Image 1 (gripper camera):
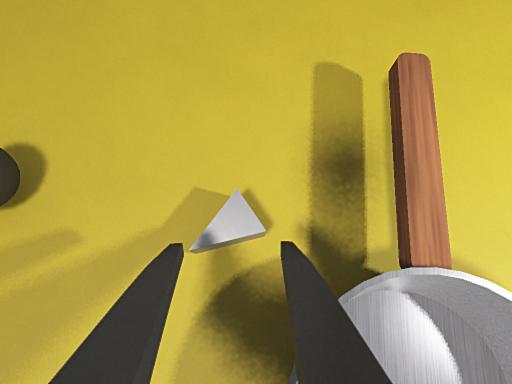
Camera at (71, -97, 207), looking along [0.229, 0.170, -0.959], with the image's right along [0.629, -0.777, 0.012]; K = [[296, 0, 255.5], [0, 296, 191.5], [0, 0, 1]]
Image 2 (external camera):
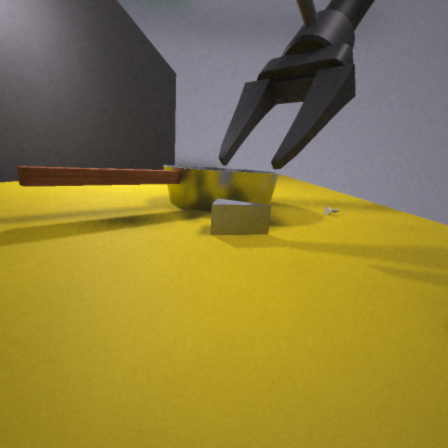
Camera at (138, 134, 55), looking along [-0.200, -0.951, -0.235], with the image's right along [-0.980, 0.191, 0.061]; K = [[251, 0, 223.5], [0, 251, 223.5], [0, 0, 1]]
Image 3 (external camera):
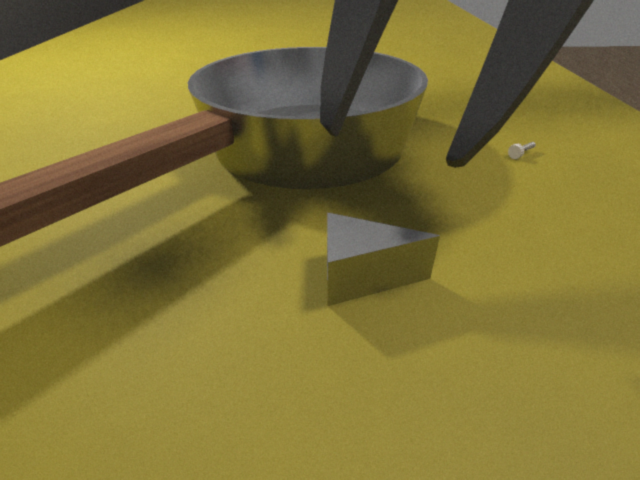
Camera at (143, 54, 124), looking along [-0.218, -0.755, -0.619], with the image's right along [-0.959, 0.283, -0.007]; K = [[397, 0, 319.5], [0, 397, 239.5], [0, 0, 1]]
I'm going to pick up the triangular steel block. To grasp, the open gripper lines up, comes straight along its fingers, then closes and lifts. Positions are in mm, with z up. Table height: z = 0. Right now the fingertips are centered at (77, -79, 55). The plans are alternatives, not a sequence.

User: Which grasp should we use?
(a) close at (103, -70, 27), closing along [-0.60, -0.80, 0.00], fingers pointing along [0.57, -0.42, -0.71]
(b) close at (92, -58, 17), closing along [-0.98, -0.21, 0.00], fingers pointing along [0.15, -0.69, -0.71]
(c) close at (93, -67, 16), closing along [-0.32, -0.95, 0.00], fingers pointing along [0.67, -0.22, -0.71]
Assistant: (c)

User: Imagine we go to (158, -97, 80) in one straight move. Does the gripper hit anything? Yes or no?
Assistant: No

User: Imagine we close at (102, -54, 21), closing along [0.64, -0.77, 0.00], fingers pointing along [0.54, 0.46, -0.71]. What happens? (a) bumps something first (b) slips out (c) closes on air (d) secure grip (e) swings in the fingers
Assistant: b

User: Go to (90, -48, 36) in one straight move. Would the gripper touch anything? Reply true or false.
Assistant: false

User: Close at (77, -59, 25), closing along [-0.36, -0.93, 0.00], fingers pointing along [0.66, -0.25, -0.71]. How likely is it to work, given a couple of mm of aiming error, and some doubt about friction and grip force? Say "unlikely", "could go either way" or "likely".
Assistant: could go either way

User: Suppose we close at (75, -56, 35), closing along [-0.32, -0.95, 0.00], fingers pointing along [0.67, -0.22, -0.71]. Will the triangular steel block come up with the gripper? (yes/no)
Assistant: no

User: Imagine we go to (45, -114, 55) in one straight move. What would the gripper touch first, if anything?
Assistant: Nothing

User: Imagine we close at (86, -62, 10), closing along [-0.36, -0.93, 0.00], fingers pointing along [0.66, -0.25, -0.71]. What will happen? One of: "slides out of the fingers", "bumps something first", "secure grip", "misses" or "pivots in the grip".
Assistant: secure grip

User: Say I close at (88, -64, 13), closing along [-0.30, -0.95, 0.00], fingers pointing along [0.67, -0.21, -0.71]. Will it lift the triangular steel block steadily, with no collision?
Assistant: Yes.
